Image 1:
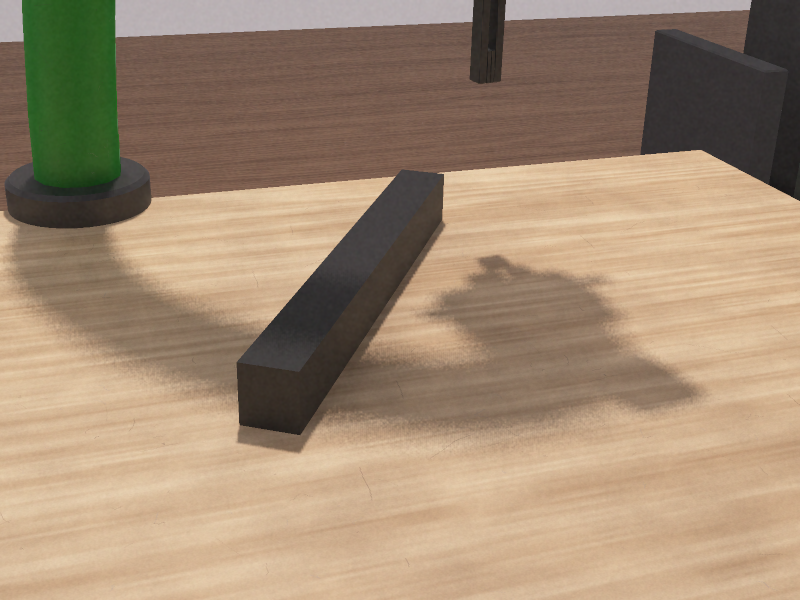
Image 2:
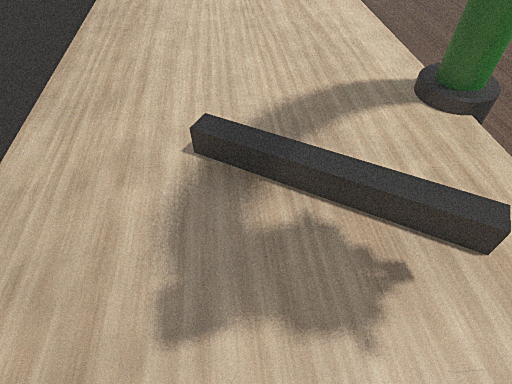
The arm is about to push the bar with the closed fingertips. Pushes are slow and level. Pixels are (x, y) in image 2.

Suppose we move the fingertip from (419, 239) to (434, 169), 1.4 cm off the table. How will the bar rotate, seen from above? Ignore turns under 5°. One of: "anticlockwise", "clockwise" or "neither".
anticlockwise
